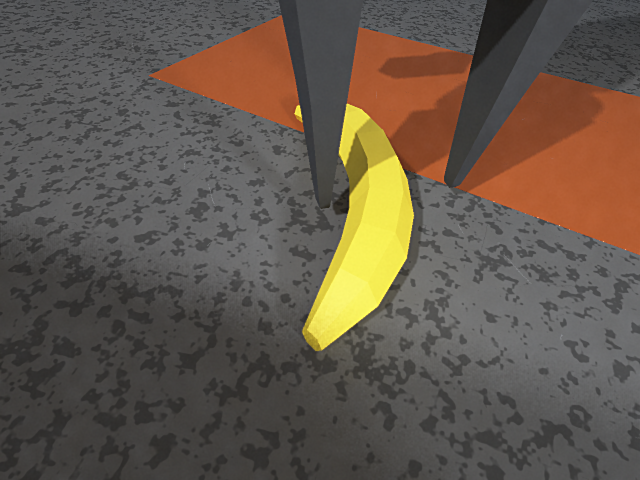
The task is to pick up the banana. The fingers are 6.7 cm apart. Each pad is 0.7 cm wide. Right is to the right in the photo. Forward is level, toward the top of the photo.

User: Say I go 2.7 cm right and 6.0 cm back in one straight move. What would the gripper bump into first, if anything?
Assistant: The banana
